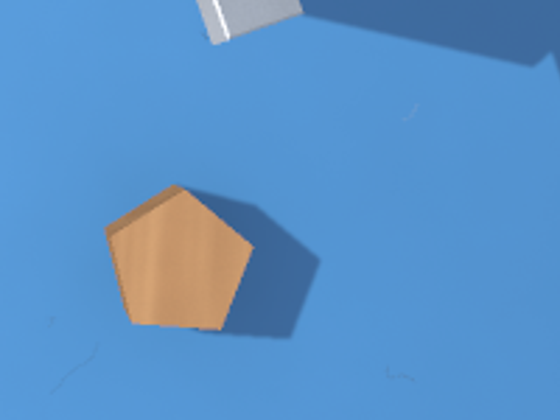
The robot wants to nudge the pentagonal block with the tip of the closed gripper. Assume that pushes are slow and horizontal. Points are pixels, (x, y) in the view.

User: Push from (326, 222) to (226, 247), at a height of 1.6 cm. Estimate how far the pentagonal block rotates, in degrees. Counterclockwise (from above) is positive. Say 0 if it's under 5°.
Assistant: 0

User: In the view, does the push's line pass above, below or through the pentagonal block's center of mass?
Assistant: Through it

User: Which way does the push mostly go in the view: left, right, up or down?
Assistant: left
